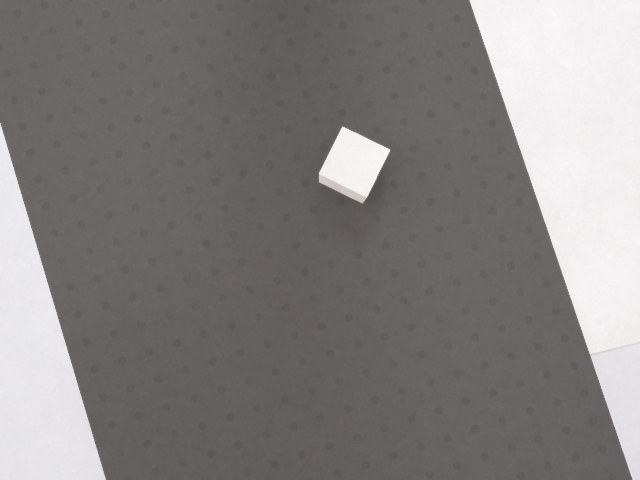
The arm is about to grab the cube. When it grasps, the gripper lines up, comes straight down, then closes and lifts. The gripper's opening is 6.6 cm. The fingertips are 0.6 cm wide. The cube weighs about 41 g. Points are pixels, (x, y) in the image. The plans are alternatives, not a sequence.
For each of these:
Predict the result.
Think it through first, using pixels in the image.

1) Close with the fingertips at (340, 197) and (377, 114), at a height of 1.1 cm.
Way in: clear.
The fingers overlap it by 2.4 cm from their tips.
Width at the pads: 3.5 cm
Once gripped, the pads press on it head-on.
Weight: about 41 g
Center of mass: (352, 166), 0.1 cm horizontally from the middle of where it's gripped
The pads can hold that.
Answer: It's held firmly, and lifts cleanly.

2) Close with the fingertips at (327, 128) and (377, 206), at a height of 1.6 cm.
Way in: clear.
The fingers overlap it by 1.9 cm from their tips.
Width at the pads: 4.4 cm
Once gripped, the pads press on it about 25° from head-on.
Weight: about 41 g
Center of mass: (352, 166), 0.0 cm horizontally from the middle of where it's gripped
The pads can hold that.
Answer: It's held firmly, and lifts cleanly.

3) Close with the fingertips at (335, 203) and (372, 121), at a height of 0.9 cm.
Way in: clear.
The fingers overlap it by 2.7 cm from their tips.
Width at the pads: 3.5 cm
Once gripped, the pads press on it head-on.
Weight: about 41 g
Center of mass: (352, 166), 0.1 cm horizontally from the middle of where it's gripped
The pads can hold that.
Answer: It's held firmly, and lifts cleanly.

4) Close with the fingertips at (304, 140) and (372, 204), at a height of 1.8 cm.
Way in: clear.
The fingers overlap it by 1.8 cm from their tips.
Width at the pads: 3.7 cm
Once gripped, the pads press on it about 5° from head-on.
Weight: about 41 g
Center of mass: (352, 166), 1.2 cm horizontally from the middle of where it's gripped
The pads can hold that.
Answer: It's held firmly, and lifts cleanly.

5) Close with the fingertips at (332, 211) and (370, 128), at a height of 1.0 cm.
Way in: clear.
The fingers overlap it by 2.6 cm from their tips.
Width at the pads: 3.5 cm
Once gripped, the pads press on it head-on.
Weight: about 41 g
Center of mass: (352, 166), 0.0 cm horizontally from the middle of where it's gripped
The pads can hold that.
Answer: It's held firmly, and lifts cleanly.
